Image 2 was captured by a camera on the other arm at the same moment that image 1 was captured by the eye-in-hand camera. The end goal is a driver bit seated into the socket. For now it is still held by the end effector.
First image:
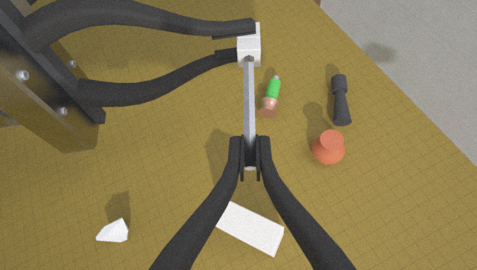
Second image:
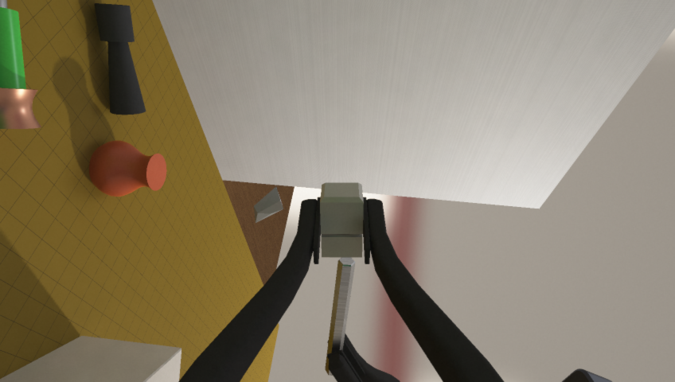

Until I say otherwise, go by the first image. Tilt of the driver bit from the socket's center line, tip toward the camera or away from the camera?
Toward
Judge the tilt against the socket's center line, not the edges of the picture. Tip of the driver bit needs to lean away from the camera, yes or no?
Yes
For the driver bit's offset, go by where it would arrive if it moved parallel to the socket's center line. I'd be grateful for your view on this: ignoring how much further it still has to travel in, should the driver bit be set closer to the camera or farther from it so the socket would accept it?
farther
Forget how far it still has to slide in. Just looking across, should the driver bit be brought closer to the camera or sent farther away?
farther away
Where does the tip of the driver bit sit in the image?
(248, 64)
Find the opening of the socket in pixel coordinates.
(249, 59)
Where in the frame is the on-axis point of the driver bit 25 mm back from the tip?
(249, 102)
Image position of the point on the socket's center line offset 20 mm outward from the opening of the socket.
(249, 85)
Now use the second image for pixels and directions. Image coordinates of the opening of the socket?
(341, 247)
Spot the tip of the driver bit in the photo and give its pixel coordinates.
(346, 260)
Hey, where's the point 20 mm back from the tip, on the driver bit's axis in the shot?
(341, 300)
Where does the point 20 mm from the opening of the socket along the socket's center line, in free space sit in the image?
(342, 288)
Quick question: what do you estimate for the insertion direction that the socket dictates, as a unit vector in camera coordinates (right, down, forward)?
[-0.01, -0.89, -0.46]
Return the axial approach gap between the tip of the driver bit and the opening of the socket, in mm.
6.0 mm
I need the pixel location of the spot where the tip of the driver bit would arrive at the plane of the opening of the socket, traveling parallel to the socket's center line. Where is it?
(346, 247)
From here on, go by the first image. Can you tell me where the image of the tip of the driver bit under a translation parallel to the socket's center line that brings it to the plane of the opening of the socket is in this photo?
(248, 56)
